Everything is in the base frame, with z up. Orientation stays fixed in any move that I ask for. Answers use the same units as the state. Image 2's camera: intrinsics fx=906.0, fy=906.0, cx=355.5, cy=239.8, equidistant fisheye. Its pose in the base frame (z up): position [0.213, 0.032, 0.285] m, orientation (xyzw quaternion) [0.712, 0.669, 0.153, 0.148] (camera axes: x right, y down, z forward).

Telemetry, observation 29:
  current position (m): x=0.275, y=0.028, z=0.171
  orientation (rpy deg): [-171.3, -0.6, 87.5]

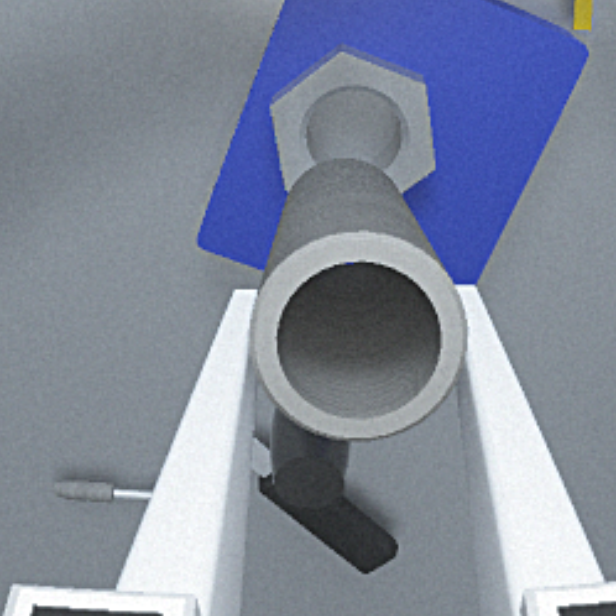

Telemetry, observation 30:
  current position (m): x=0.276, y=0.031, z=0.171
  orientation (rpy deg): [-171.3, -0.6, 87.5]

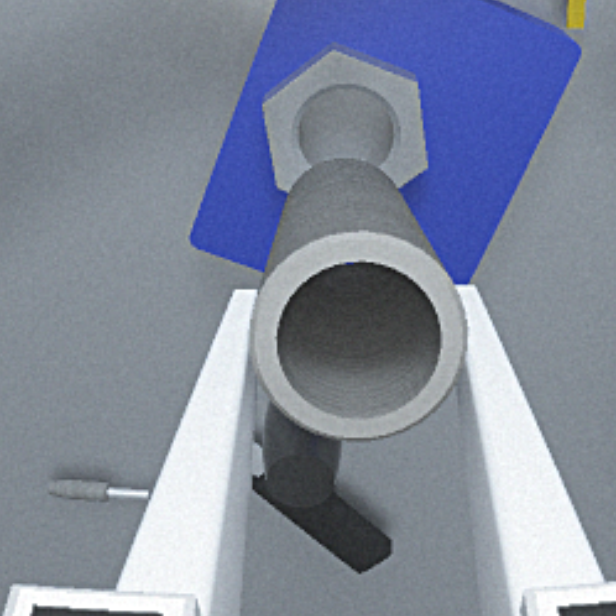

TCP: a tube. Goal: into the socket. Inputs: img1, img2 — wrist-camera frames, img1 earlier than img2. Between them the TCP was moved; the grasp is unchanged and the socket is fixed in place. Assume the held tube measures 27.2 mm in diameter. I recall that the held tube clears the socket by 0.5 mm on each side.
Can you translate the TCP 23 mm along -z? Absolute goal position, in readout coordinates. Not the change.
x=0.276, y=0.031, z=0.148
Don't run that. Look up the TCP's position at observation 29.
x=0.275, y=0.028, z=0.171
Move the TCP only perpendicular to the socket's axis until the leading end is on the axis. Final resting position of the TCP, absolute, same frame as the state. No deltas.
x=0.279, y=0.032, z=0.171
